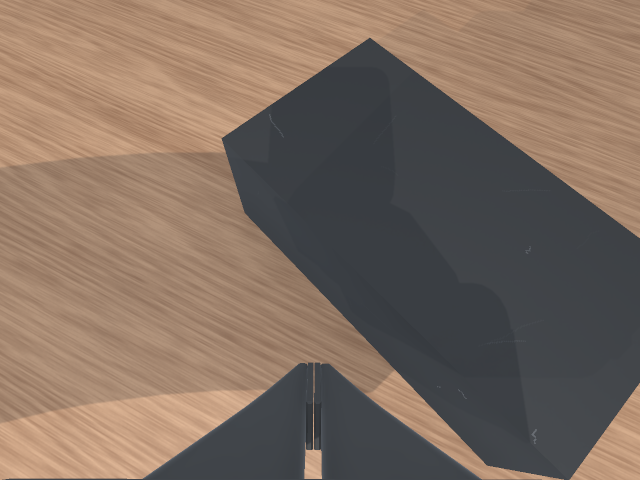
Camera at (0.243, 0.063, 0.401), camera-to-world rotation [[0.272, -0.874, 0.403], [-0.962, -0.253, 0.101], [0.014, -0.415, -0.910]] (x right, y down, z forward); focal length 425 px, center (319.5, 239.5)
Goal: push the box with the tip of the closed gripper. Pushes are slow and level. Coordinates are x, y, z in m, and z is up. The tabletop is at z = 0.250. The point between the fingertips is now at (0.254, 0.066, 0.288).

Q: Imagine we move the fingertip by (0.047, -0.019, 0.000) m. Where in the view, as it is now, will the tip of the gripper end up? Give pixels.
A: (419, 237)

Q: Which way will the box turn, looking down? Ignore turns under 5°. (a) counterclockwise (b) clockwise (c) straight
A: c
